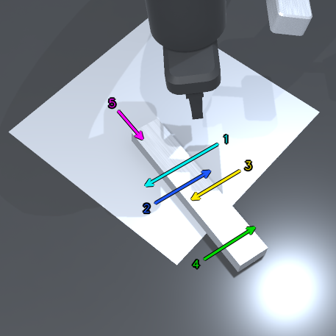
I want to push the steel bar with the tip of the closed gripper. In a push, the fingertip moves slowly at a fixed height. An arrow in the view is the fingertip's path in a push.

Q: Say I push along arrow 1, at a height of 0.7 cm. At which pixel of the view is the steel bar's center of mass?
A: (195, 190)

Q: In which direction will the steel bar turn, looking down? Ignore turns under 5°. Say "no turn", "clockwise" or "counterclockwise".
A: counterclockwise
